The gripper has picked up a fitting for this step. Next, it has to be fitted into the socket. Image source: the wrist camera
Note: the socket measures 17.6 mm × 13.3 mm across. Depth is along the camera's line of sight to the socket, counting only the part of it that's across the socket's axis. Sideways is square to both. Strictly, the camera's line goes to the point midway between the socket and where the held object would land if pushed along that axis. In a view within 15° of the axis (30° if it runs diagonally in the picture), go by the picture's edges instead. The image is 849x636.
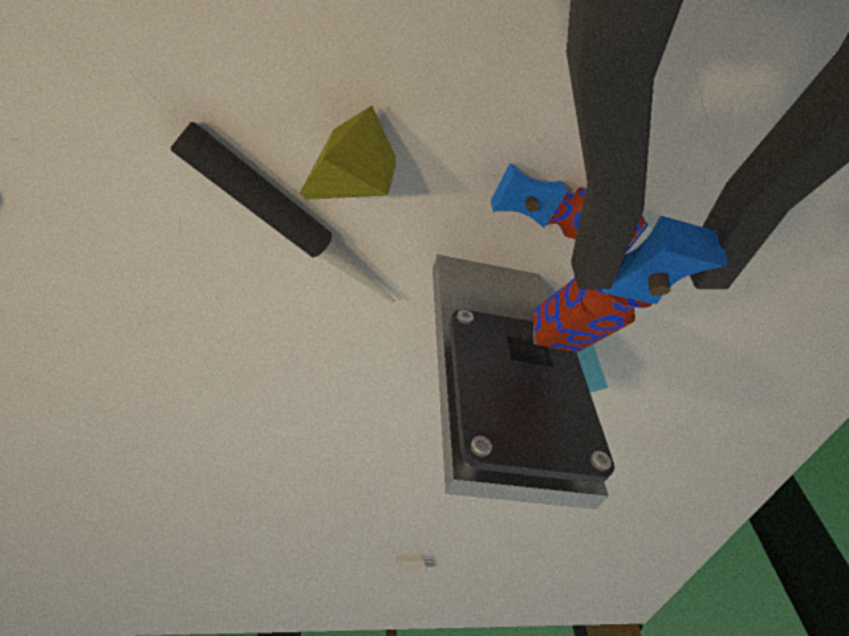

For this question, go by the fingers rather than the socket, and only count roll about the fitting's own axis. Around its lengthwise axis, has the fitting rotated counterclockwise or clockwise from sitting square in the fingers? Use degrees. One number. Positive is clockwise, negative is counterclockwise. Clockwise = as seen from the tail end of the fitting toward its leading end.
4.5
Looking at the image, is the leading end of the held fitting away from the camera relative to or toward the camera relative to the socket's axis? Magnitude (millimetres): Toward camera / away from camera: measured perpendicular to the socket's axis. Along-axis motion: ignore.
away, 1.8 mm
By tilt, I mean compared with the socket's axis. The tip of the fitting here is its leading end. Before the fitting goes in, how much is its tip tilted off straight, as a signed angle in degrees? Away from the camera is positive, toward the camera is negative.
+18.9°
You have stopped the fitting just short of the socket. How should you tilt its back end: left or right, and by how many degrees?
Left, 15.2°
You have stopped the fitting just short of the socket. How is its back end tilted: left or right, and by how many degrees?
Right, 15.2°
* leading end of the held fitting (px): (545, 337)
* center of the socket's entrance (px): (530, 350)
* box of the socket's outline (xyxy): [506, 335, 554, 366]
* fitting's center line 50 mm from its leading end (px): (629, 282)
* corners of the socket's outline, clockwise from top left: (506, 335), (547, 342), (554, 366), (511, 359)
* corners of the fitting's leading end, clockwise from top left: (533, 326), (556, 331), (556, 348), (533, 344)
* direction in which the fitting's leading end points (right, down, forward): [-0.30, 0.37, 0.88]
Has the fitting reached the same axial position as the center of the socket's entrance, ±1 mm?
no
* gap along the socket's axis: 7.9 mm
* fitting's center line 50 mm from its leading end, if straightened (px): (607, 231)
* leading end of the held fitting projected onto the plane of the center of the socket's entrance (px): (537, 351)
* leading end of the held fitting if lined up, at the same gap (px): (537, 336)
